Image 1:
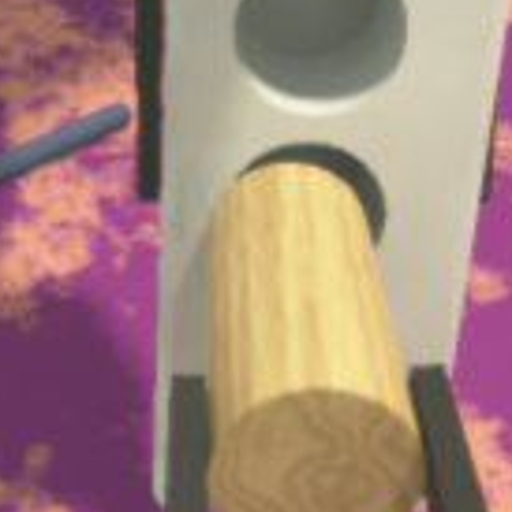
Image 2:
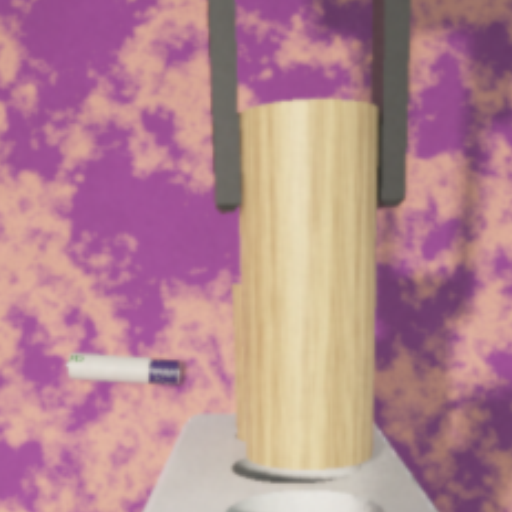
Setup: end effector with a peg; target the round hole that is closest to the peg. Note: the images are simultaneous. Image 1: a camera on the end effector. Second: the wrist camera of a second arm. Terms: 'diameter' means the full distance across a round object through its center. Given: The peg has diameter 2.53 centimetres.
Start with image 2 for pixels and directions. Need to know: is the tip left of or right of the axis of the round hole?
Right
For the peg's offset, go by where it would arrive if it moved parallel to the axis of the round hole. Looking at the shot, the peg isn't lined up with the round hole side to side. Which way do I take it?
Left
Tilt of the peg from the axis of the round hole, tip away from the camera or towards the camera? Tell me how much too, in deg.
0°
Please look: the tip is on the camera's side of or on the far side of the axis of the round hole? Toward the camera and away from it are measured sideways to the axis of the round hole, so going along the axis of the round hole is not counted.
Far side
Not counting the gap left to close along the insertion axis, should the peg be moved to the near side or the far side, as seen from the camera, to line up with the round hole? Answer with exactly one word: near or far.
near
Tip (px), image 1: (286,236)
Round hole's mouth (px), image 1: (304,217)
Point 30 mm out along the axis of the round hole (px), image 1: (319,310)
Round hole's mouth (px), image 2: (296,466)
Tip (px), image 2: (309,454)
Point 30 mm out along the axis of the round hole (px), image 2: (294,312)
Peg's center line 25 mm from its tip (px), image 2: (308,328)
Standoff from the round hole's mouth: 2 mm
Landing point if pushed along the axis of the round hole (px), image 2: (309,462)
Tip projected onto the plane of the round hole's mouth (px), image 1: (285,231)
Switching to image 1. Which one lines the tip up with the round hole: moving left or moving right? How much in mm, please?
3 mm right
